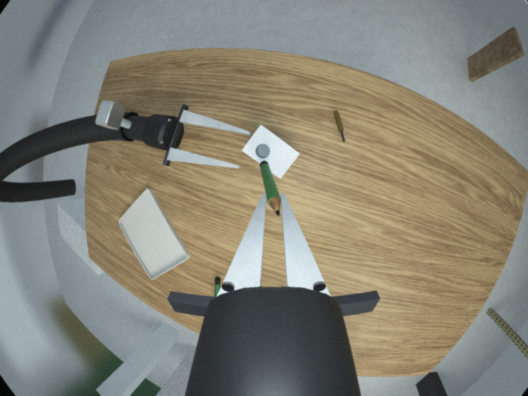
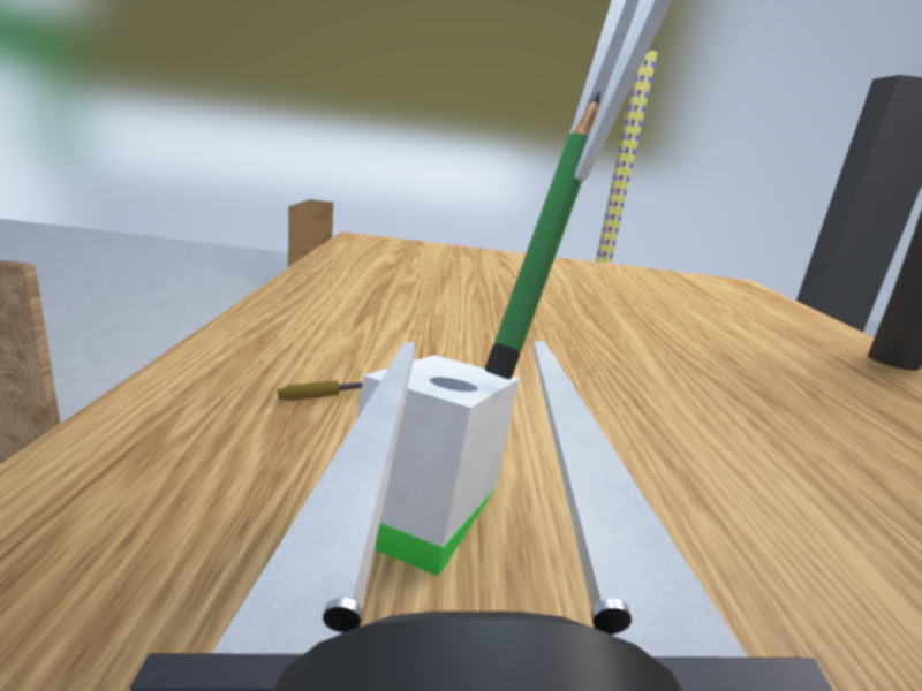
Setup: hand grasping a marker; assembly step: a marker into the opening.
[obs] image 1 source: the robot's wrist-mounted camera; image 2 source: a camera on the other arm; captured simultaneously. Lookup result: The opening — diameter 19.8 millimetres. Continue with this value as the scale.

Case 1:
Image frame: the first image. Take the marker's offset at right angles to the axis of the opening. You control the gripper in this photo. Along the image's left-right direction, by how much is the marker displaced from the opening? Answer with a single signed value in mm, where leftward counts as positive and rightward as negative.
-2.1 mm
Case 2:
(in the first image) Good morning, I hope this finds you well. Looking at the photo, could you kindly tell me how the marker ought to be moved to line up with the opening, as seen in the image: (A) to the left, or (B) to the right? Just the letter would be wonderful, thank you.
A
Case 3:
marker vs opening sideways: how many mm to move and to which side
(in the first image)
2.1 mm, left
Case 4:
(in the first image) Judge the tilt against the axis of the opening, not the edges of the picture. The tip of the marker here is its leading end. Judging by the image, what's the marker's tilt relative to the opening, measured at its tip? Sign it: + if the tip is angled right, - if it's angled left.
-9°
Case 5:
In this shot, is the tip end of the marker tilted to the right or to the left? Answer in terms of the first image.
It's tilted to the left.
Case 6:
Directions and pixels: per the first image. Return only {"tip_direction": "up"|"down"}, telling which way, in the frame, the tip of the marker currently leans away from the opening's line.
{"tip_direction": "up"}
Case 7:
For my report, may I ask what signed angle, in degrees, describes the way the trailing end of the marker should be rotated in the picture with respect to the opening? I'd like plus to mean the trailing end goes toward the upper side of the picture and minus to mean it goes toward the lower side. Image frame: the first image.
+12°
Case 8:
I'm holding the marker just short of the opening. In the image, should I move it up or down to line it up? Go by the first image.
up
